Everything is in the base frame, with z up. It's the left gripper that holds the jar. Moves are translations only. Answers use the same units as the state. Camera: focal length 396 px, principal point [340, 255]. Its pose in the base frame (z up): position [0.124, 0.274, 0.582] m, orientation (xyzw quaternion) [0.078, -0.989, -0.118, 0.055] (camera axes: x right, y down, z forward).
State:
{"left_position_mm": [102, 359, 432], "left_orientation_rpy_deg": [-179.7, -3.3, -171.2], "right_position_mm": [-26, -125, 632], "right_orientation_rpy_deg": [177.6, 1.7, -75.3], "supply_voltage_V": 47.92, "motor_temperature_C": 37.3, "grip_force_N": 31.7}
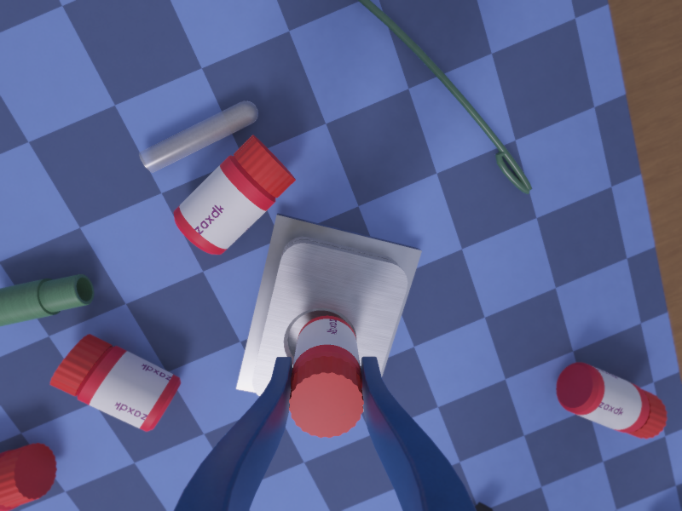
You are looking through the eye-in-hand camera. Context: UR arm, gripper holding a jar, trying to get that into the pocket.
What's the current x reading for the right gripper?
-26 mm
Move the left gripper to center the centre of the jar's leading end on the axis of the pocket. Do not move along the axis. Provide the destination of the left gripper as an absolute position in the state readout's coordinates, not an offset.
[105, 361, 432]
